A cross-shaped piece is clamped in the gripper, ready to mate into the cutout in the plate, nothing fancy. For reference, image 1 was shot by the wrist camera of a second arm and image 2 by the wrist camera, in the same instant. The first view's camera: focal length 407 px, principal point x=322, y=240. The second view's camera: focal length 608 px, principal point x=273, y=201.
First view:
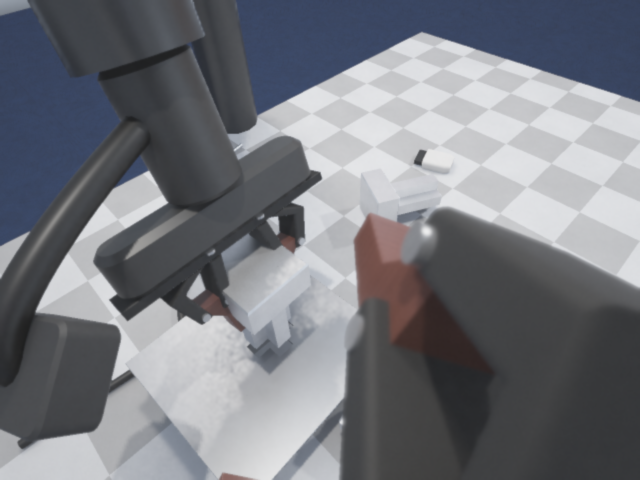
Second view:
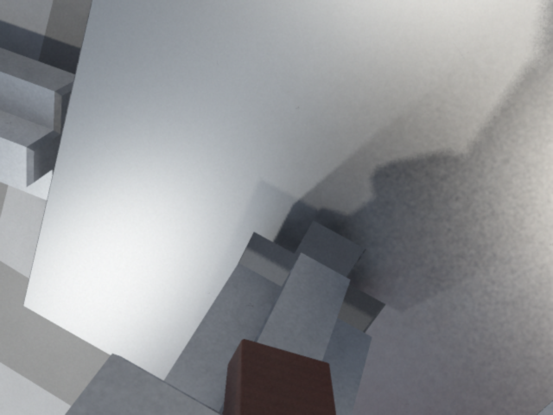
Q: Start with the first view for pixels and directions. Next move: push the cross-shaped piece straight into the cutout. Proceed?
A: Yes. It's lined up and straight, so guide it straight in.
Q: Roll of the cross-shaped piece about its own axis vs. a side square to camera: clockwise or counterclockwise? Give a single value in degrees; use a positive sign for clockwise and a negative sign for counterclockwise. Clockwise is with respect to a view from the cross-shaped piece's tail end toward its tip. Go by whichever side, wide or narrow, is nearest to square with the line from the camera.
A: -30
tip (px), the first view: x=268, y=329
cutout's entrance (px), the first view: x=270, y=335
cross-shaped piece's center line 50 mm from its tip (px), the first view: x=257, y=287
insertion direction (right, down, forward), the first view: [0.04, 0.67, 0.74]
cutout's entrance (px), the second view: x=307, y=286
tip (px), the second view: x=295, y=313
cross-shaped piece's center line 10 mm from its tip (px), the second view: x=282, y=343
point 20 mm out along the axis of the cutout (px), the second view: x=283, y=344
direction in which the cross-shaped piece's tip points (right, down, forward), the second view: [0.31, -0.47, 0.83]
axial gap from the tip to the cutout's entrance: 9.8 mm
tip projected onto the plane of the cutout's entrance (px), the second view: x=307, y=286
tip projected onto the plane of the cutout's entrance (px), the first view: x=270, y=335
